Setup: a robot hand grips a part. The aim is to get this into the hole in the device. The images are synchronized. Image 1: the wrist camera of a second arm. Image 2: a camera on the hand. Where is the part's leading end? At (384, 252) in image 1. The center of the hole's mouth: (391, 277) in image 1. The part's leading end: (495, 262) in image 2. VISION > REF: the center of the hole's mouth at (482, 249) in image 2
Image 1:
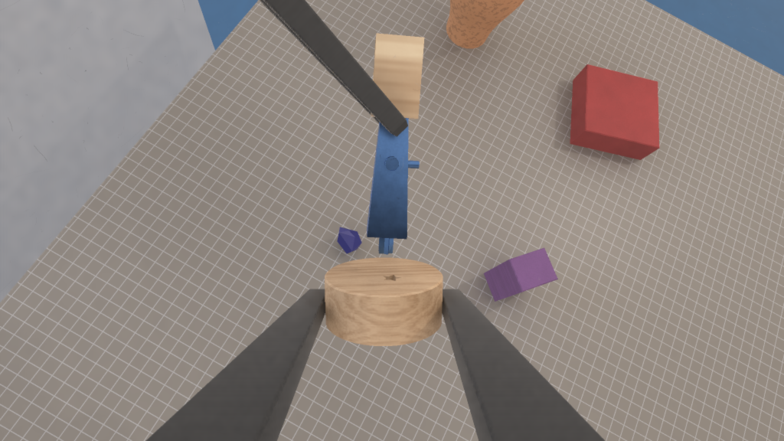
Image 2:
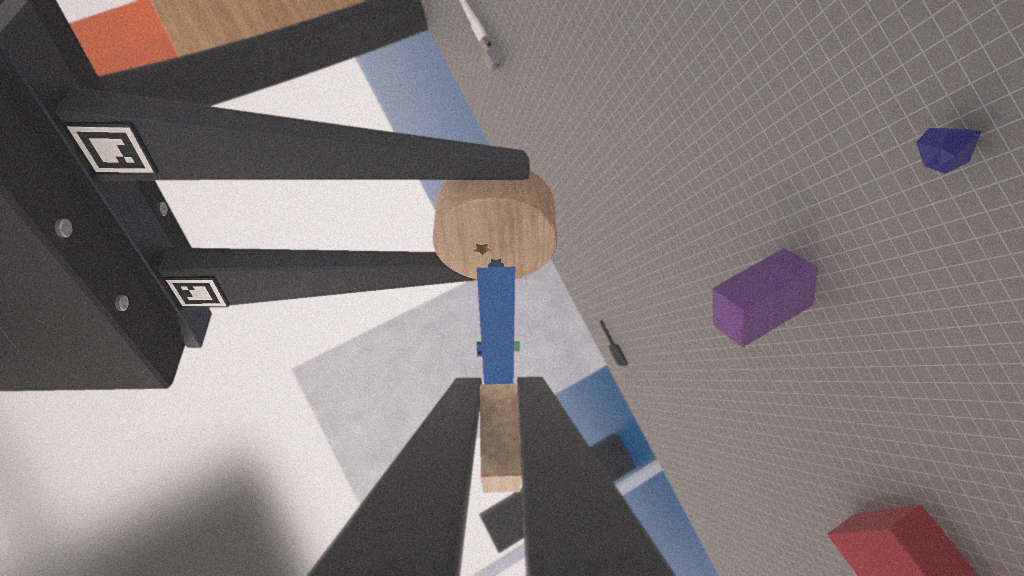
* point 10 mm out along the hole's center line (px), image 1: (391, 248)
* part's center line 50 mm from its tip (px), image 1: (395, 97)
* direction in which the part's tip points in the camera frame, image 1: [-0.07, 0.98, 0.18]
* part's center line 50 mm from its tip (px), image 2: (499, 417)
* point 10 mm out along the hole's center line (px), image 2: (481, 273)
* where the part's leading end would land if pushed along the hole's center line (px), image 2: (496, 244)
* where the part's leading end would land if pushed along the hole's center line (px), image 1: (384, 273)
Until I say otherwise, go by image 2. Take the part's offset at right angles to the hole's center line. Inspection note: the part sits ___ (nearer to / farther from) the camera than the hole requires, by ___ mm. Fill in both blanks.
Nearer to, 2.1 mm
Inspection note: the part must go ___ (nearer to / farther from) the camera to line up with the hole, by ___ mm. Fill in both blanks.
Farther from, 2.1 mm
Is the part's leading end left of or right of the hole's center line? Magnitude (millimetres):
right, 4.3 mm
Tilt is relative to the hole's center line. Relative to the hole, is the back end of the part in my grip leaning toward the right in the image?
Yes
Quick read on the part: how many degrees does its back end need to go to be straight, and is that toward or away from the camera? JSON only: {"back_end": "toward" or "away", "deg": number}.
{"back_end": "toward", "deg": 4}
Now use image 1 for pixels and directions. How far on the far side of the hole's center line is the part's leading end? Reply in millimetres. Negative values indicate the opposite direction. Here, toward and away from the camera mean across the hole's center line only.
4.3
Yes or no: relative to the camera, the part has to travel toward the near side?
Yes
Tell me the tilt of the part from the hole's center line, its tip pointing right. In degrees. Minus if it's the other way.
-4
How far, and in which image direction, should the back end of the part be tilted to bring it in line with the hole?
4° to the left
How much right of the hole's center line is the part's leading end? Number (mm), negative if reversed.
-2.2
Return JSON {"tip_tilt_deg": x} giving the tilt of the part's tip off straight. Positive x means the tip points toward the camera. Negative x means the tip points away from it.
{"tip_tilt_deg": 2}
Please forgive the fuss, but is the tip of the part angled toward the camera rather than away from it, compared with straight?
Yes
